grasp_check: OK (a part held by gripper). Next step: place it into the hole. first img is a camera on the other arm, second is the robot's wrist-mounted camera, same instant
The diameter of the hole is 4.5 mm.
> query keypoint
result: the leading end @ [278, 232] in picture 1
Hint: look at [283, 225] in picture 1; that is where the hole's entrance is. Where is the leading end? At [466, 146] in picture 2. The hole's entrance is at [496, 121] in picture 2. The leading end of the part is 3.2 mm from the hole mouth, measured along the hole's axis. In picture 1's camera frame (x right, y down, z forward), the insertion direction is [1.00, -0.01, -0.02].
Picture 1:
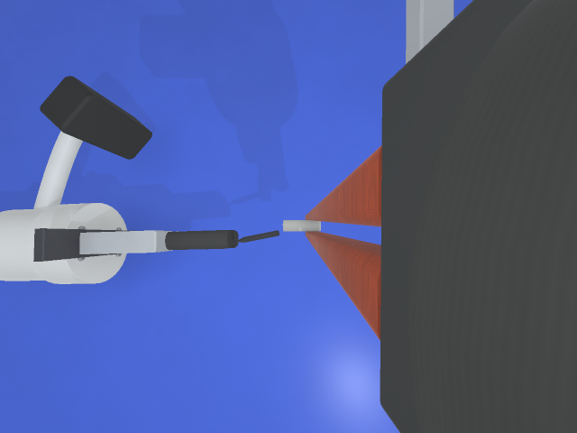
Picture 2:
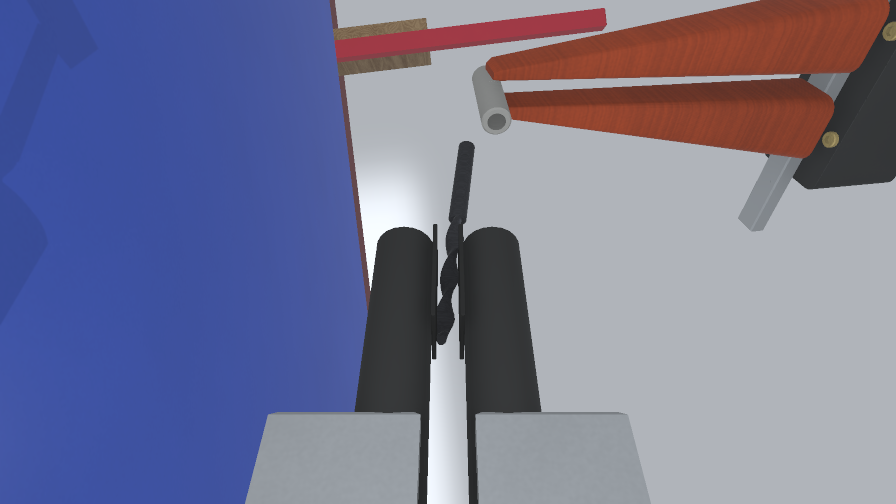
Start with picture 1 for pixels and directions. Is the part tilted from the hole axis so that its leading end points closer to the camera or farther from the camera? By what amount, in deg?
closer, 10°
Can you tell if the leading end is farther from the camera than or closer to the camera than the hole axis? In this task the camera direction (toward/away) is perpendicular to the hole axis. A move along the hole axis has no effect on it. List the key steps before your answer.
Picture 1: leading end at [278, 232], hole at [283, 225]
Picture 2: leading end at [466, 146], hole at [496, 121]
Let g be the gap along the axis, d the offset away from picture 1's camera, and s the offset downward in picture 1
s ≈ 4.6 mm
In picture 1 it looks 2.9 mm out along the axis: 1.0 g - 0.04 d = 2.9
In picture 2 it looks -8.3 mm across the axis (right is positive): -0.95 d - 0.3 s = -8.3
Solving: g = 3.2 mm, d = 7.3 mm
Final answer: farther
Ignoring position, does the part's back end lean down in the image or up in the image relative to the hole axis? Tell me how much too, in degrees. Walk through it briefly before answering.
Leading end at [278, 232]
30 mm back along its center line: [237, 241]
If it were straight, that would be at [234, 233]
The difference has a component of 7.9 px down in the image
At about 1.47 px/mm, that's 7.9 / 1.47 = 5.4 mm
Its back end leans asin(5.4 / 30) = 10° that way, so its leading end points up in the image
Final answer: down, 10°
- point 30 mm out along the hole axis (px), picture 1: [236, 226]
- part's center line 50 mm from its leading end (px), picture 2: [443, 324]
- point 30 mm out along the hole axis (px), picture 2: [515, 195]
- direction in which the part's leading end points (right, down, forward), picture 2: [0.11, -0.78, 0.61]
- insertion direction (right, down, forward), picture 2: [-0.06, -0.66, 0.74]
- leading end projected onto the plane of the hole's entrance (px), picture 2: [465, 139]
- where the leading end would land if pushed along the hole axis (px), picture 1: [283, 232]
